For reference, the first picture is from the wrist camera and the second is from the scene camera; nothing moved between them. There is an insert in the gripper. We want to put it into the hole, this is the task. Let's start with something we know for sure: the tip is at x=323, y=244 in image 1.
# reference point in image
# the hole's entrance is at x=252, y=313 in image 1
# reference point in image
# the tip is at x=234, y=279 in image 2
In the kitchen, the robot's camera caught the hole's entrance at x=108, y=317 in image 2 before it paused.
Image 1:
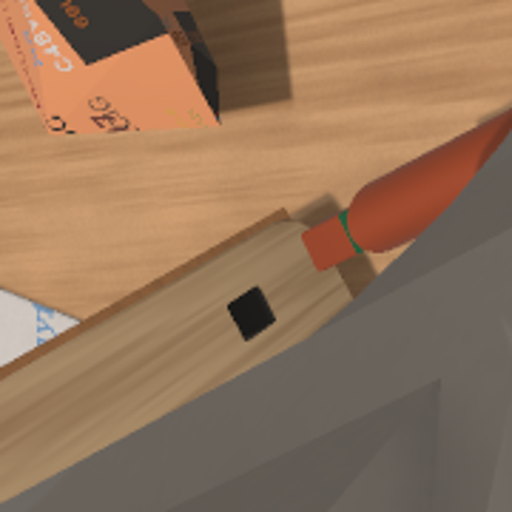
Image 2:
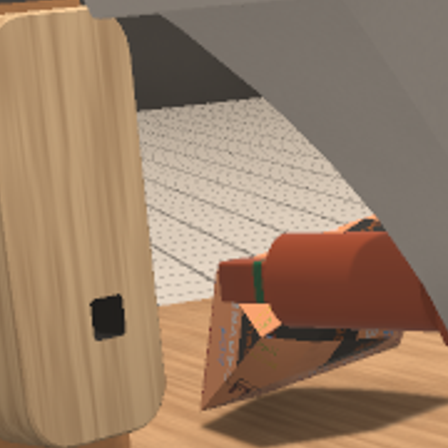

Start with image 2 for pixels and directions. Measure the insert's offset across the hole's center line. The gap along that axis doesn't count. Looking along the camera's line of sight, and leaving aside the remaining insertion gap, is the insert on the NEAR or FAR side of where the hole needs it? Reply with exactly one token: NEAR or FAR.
FAR

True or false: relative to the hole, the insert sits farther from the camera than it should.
True

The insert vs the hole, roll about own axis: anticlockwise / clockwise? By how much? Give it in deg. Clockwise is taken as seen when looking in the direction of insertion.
clockwise, 1°

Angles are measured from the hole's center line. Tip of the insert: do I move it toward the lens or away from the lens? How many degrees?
Toward the lens, 2°

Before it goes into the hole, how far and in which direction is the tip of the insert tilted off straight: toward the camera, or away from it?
2° away from the camera

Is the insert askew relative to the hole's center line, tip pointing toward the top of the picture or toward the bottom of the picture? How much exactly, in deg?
down, 1°

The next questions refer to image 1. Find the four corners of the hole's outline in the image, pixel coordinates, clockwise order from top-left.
x=225, y=305, x=258, y=284, x=277, y=320, x=245, y=343

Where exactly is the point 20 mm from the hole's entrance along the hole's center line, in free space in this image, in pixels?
x=341, y=264

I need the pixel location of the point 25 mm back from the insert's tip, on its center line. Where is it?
x=455, y=178

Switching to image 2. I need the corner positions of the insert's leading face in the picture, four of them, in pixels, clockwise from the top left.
x=216, y=262, x=247, y=256, x=251, y=297, x=220, y=303

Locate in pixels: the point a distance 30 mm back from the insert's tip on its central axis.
x=381, y=281

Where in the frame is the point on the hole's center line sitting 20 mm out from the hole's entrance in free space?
x=195, y=323

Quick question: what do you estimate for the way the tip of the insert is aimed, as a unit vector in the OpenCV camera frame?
[-0.63, -0.12, 0.77]

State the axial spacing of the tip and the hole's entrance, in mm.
24.8 mm

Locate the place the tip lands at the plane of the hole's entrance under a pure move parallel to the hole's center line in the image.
x=124, y=275

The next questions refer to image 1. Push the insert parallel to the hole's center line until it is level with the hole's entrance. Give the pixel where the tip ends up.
x=209, y=309

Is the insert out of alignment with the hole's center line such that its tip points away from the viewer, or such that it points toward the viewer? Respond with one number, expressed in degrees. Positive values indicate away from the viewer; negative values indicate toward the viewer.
1
